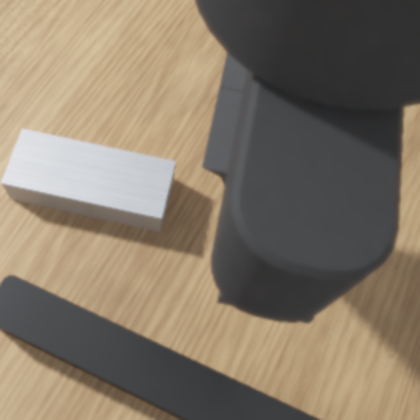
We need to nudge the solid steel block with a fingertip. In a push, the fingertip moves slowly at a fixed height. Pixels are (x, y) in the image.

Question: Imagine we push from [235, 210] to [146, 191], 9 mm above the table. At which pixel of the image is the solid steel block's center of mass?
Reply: [91, 180]

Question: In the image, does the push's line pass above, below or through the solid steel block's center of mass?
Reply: Through it

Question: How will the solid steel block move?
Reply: It slides along with almost no turn.
